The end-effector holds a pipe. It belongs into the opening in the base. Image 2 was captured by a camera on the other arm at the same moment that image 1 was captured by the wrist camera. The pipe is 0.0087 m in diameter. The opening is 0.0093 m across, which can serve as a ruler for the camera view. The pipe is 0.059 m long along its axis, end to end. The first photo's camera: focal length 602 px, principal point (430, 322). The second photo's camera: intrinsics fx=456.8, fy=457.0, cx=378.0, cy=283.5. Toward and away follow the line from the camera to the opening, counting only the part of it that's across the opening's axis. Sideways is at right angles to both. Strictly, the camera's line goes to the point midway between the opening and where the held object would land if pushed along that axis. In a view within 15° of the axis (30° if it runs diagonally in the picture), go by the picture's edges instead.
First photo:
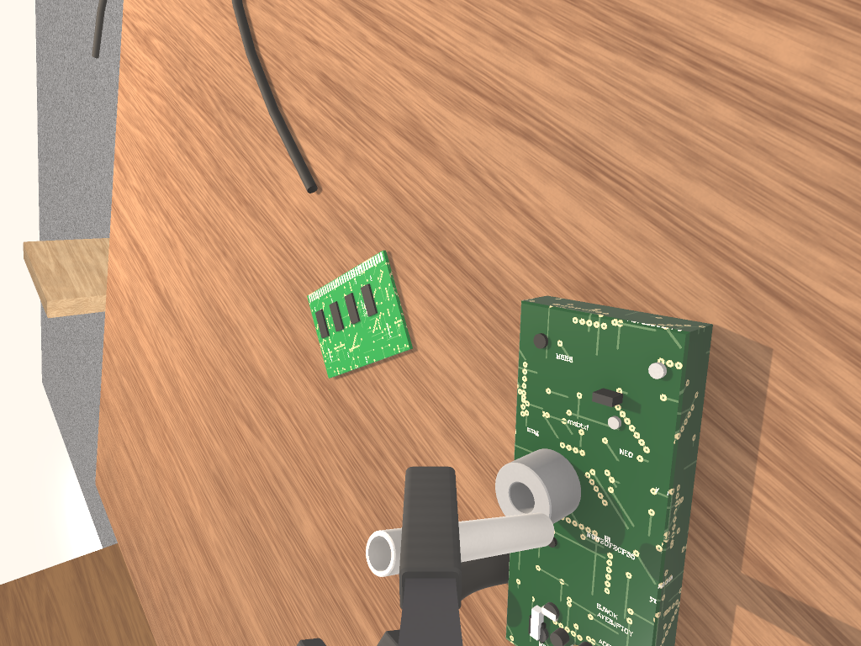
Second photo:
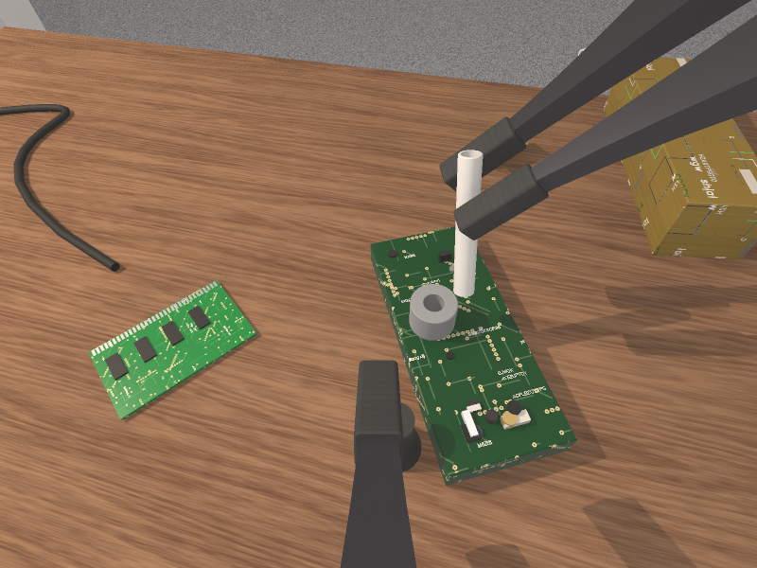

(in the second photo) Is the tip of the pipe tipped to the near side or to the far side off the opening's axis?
near side

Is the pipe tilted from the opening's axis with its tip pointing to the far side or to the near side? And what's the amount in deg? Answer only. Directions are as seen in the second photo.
17° to the near side
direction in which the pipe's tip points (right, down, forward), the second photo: [0.07, 0.82, 0.57]
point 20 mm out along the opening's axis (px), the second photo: (438, 274)
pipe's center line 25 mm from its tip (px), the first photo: (484, 538)
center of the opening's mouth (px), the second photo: (434, 302)
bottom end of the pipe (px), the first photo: (540, 529)
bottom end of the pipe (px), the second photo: (463, 290)
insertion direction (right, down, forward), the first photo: [0.74, -0.14, 0.66]
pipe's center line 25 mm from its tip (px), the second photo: (466, 239)
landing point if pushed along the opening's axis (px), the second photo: (461, 299)

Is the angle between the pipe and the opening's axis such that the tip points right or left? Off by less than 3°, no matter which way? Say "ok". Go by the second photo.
right

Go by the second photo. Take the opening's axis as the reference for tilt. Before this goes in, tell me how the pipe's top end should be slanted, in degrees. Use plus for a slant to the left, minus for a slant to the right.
-7°
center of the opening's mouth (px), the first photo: (521, 498)

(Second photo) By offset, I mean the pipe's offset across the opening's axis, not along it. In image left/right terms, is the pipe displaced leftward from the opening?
No

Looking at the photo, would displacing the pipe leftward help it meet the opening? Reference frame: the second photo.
Yes

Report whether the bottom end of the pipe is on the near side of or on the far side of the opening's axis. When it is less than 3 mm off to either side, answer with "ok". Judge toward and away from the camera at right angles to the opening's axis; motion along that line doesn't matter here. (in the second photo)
far side

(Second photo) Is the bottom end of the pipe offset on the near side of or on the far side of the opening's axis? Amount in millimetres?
4.0 mm to the far side
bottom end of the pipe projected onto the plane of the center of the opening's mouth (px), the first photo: (555, 520)

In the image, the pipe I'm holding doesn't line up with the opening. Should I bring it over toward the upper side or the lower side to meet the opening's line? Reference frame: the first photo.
upper

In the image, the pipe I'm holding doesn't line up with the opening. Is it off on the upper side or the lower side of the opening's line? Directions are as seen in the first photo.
lower
